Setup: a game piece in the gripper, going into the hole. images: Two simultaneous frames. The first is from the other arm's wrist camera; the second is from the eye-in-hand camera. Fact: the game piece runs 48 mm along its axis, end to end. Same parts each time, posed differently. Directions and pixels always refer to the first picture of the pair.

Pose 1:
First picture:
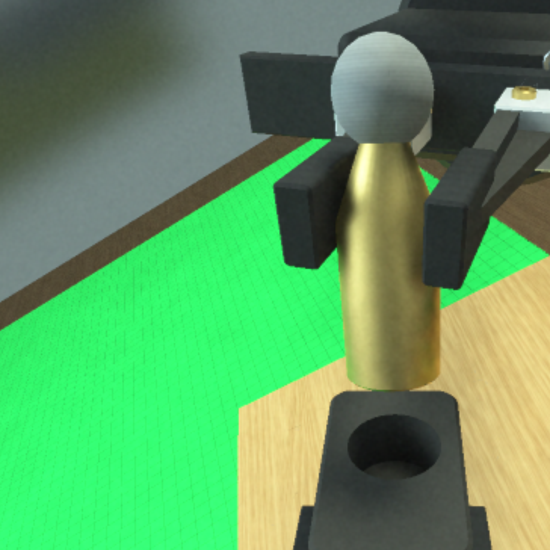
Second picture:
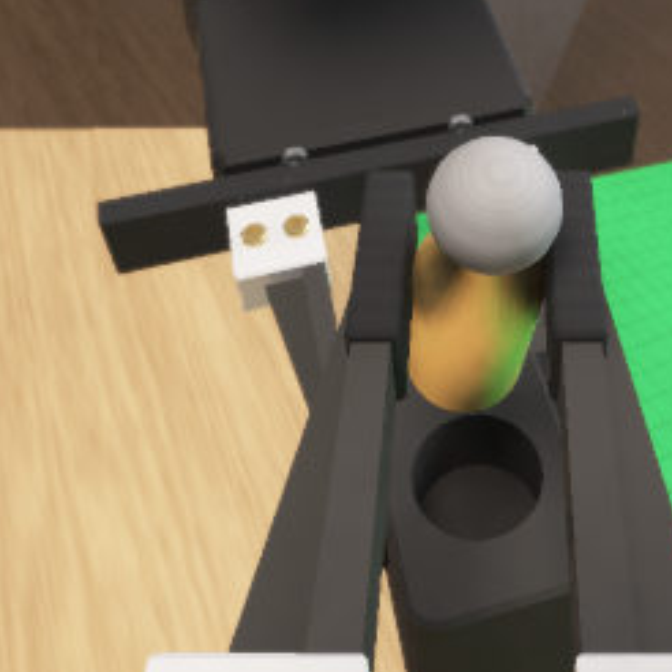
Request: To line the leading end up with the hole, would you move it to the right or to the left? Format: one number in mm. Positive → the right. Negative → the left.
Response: 0.0

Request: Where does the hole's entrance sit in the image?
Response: [394, 445]

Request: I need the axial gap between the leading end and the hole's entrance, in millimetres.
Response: 21.4 mm

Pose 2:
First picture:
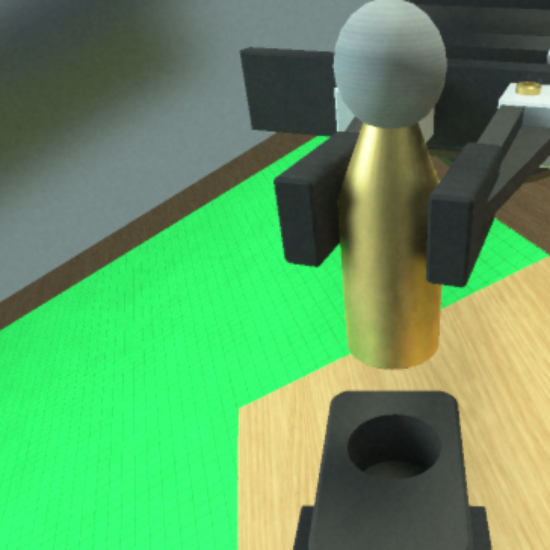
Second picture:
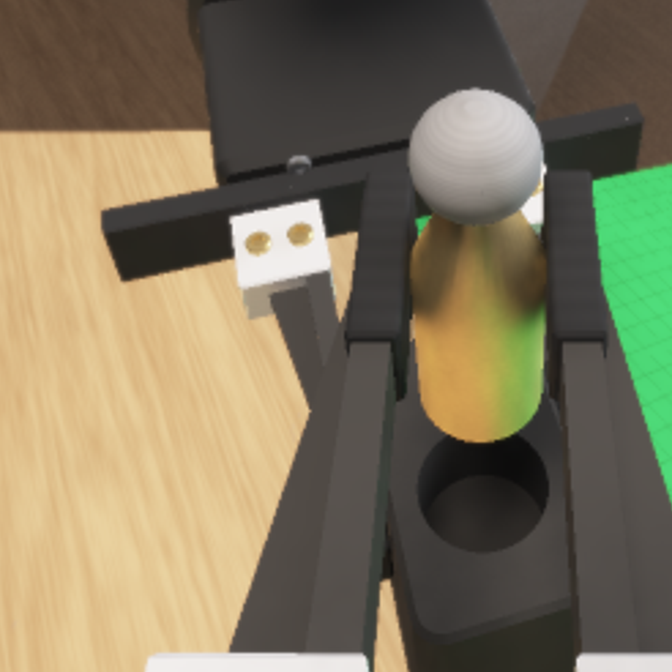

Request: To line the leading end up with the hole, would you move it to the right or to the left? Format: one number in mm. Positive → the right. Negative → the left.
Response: 0.0

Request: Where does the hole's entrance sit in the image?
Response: [394, 445]

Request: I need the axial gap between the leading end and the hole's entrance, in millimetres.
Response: 24.0 mm
